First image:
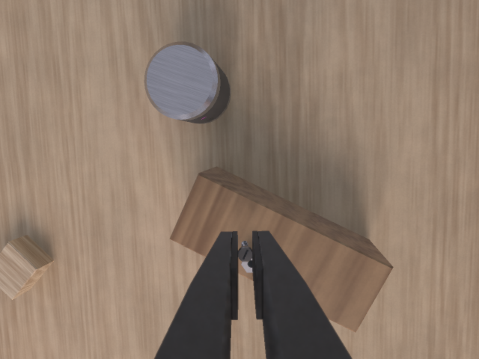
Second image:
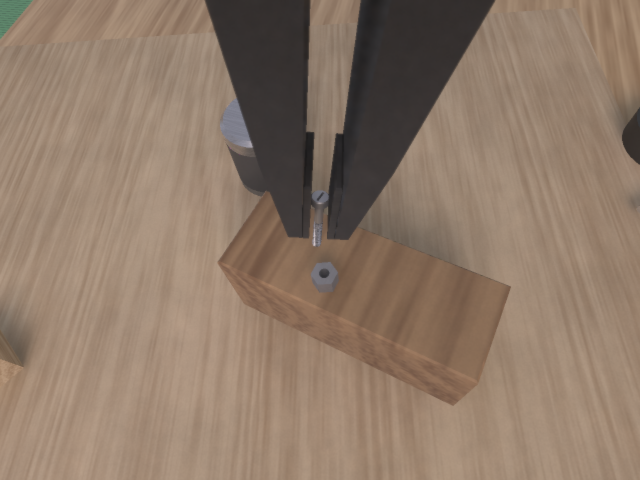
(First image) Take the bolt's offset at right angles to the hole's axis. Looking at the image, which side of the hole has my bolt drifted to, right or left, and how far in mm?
Left, 5.5 mm

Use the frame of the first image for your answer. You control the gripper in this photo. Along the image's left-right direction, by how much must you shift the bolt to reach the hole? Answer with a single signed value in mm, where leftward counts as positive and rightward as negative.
-5.5 mm

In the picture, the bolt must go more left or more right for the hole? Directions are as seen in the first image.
More right

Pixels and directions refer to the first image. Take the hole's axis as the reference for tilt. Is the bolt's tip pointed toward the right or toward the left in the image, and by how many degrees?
Toward the left, 5°

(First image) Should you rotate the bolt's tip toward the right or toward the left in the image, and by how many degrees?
Toward the right, 5°

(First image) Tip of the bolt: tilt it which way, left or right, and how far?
5° to the right

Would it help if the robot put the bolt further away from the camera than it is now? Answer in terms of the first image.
Yes

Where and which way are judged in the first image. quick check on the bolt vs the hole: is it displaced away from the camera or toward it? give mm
toward the camera, 8.8 mm

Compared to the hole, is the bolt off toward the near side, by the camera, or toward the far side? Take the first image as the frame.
Toward the near side, 8.8 mm.

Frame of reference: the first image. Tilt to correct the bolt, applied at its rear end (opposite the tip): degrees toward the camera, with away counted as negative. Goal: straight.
-10°

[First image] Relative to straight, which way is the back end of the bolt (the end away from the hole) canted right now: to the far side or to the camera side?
Camera side
